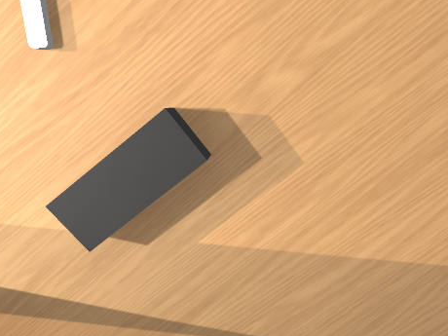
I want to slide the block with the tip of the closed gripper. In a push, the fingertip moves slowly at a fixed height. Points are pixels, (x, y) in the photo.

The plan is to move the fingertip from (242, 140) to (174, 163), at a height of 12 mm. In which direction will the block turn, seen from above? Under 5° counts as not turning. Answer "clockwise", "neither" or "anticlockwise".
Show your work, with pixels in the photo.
In the photo, it goes mostly left.
The center of mass is at (132, 179).
The push's line passes through the center of mass.
Pushing left, through the center of mass, slides it with almost no turn.
Answer: neither
